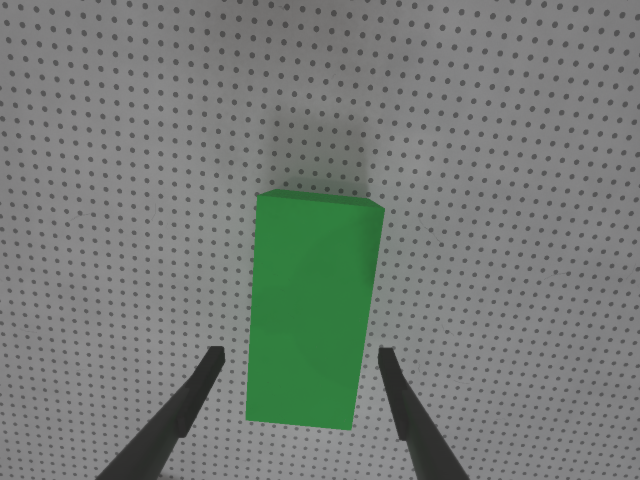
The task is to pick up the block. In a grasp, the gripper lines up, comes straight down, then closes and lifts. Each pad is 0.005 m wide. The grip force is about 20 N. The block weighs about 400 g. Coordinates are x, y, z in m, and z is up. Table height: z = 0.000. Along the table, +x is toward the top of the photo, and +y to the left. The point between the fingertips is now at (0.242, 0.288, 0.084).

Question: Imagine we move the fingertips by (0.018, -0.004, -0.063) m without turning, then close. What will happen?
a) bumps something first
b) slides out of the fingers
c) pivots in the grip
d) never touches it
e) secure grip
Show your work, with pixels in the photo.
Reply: Open fingertips: (261, 268) and (367, 269)
Their height above the table: 0.021 m
Way in: clear.
The fingers overlap it by 0.035 m from their tips.
Width at the pads: 0.062 m
Once gripped, the pads press on it about 5° from head-on.
Weight: about 400 g
Center of mass: (311, 301), 0.019 m horizontally from the middle of where it's gripped
The pads can hold that.
Answer: e
